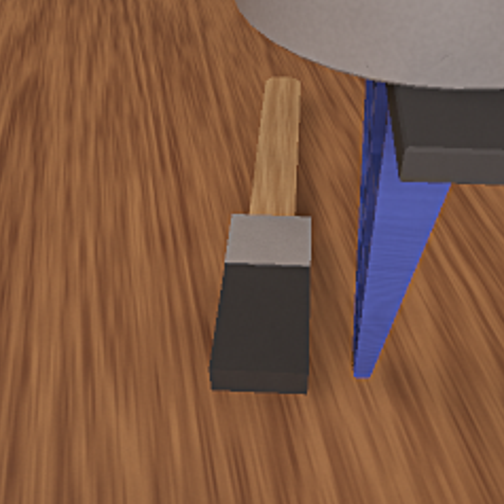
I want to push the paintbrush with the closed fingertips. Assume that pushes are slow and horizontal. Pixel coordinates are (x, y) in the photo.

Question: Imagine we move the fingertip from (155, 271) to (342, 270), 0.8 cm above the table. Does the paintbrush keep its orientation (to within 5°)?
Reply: No.
